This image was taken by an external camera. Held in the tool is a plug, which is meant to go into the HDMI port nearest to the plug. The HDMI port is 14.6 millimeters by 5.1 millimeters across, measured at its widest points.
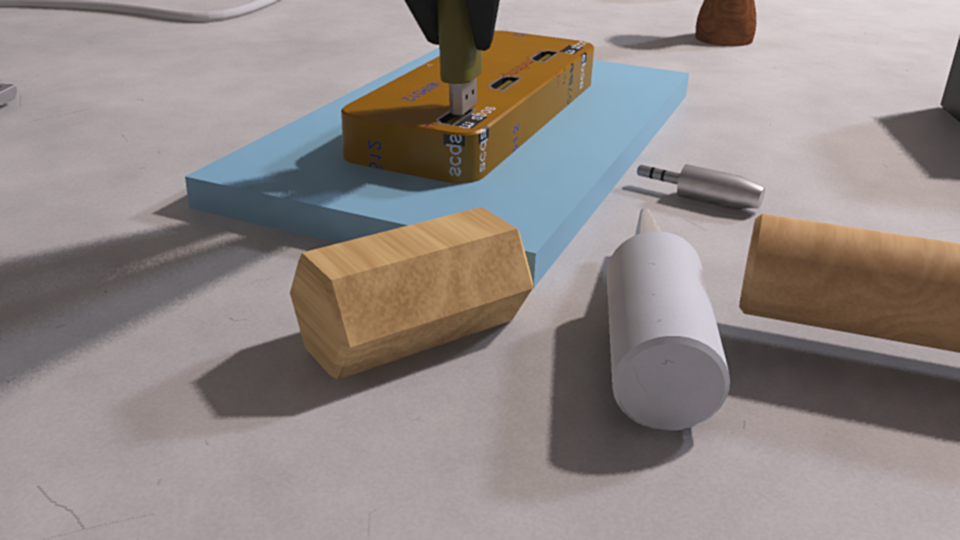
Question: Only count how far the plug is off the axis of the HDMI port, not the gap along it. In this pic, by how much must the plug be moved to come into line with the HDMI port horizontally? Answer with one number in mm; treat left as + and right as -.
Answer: +2.2 mm
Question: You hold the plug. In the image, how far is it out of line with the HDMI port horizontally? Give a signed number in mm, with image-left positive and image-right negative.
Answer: -2.2 mm
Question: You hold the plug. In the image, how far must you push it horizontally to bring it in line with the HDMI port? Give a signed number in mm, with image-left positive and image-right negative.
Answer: +2.2 mm
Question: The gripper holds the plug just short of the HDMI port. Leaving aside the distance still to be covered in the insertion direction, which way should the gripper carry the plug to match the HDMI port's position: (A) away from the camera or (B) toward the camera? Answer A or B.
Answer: B
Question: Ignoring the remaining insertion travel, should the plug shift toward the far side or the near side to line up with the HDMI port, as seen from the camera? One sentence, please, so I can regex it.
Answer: It should shift toward the near side.
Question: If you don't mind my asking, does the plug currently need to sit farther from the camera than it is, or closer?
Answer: closer
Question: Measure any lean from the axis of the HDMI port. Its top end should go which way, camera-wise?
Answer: Toward the camera.
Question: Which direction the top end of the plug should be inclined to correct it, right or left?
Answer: It should be inclined to the right.
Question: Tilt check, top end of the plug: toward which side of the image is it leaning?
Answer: Left
